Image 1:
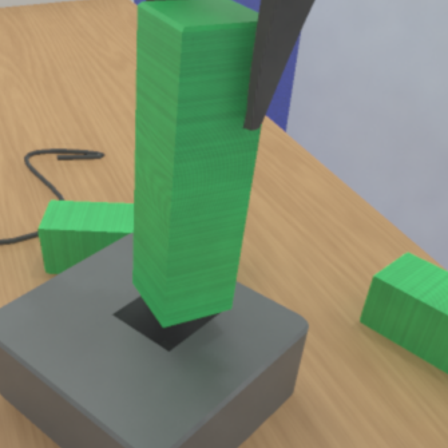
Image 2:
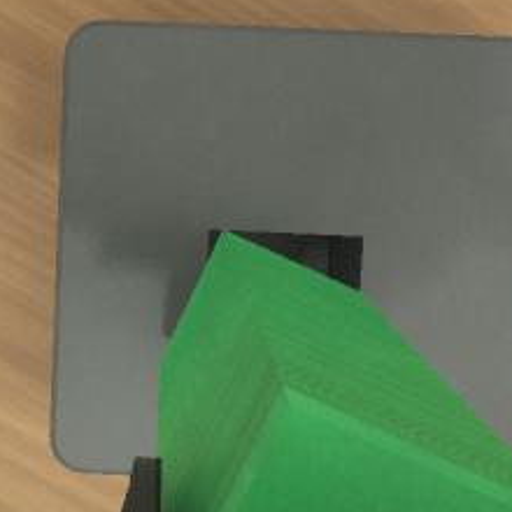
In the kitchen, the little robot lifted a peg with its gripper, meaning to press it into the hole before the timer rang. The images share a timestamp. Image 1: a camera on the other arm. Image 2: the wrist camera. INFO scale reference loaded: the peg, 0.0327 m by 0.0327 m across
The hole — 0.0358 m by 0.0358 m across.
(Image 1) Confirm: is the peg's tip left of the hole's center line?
no

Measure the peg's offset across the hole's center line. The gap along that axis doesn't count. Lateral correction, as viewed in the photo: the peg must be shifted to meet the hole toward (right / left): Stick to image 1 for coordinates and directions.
Left

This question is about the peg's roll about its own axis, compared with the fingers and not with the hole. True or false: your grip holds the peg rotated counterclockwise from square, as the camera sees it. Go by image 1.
False

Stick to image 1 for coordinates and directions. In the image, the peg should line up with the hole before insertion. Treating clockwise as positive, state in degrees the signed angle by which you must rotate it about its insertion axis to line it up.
-22°

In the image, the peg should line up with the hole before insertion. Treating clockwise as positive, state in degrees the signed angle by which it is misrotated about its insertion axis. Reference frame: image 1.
+22°

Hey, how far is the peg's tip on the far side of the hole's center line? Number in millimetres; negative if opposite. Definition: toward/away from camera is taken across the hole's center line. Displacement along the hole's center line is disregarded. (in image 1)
-2.9

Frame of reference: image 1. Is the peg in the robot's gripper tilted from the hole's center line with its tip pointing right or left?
left

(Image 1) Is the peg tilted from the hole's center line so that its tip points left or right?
left

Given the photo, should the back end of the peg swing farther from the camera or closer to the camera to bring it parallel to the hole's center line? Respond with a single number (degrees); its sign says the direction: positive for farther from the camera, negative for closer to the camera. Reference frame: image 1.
-2

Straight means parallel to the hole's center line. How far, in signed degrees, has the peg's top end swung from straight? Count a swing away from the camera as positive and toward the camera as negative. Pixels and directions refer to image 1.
+2°
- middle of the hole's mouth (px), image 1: (166, 313)
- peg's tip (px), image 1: (180, 298)
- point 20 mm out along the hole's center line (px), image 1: (167, 278)
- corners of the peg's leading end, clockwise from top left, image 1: (135, 286), (195, 272), (227, 310), (164, 327)
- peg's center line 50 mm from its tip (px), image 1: (189, 195)
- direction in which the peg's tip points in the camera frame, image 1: [-0.04, 0.74, 0.67]
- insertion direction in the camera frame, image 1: [0.01, 0.72, 0.69]
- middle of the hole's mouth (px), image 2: (281, 309)
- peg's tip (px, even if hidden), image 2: (258, 325)
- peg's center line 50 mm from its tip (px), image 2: (285, 397)
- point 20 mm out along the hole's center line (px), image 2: (294, 325)
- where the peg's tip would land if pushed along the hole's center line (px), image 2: (252, 316)
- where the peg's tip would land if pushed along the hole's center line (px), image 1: (180, 317)

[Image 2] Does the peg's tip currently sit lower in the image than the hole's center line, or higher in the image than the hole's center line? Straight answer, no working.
lower

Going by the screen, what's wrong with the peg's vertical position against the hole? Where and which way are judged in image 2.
It's low
